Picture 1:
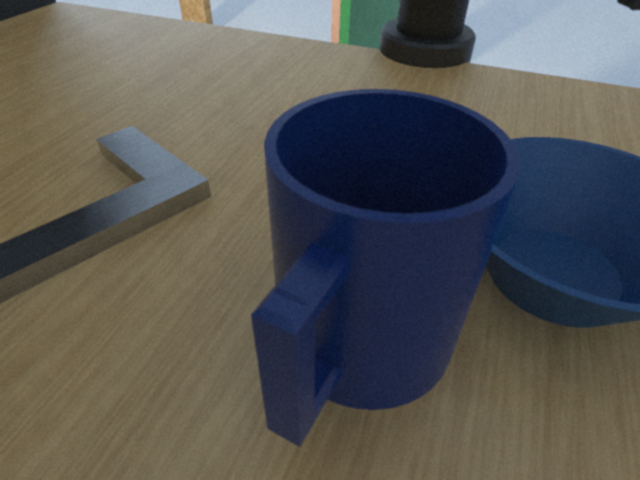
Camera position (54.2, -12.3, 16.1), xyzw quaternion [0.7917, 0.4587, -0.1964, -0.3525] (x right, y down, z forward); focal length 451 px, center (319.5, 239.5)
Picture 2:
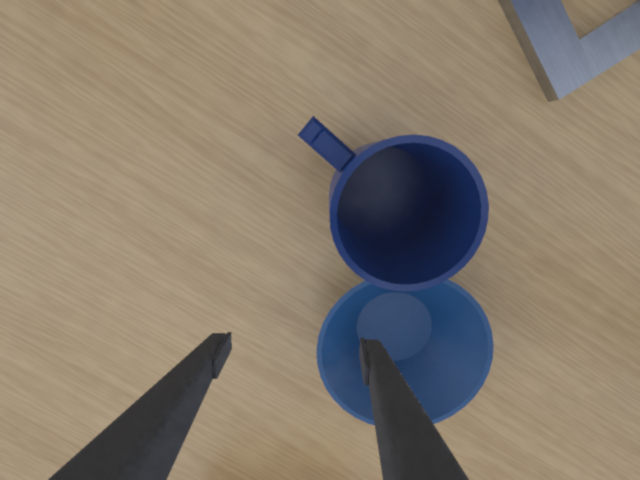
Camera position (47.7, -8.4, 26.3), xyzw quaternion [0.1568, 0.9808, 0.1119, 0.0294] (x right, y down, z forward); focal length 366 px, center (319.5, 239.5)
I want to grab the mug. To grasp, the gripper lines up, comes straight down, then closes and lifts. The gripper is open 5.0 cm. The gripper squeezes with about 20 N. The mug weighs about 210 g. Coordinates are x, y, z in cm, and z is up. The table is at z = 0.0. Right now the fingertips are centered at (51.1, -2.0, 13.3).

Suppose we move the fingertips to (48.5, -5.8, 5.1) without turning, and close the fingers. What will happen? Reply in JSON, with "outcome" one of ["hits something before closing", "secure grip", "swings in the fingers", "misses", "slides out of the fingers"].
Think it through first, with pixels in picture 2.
Open fingertips: (285, 201) and (372, 204)
Their height above the table: 5.1 cm
Way in: clear.
The fingers overlap it by 4.0 cm from their tips.
Width at the pads: 0.3 cm
Once gripped, the pads press on it about 5° from head-on.
Weight: about 210 g
Center of mass: (382, 195), 3.1 cm horizontally from the middle of where it's gripped
The pads can hold that.
Answer: {"outcome": "secure grip"}

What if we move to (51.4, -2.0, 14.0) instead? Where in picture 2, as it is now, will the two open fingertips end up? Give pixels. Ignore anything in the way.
(219, 352) and (353, 358)

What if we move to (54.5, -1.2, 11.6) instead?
(179, 357) and (290, 362)

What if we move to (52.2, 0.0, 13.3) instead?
(226, 389) and (349, 394)

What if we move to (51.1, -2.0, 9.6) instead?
(251, 303) and (353, 307)

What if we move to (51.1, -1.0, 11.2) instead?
(251, 335) and (362, 340)

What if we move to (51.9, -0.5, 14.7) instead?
(216, 399) and (353, 405)

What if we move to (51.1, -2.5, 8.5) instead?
(252, 285) and (348, 289)

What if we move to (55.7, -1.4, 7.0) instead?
(190, 315) and (277, 319)
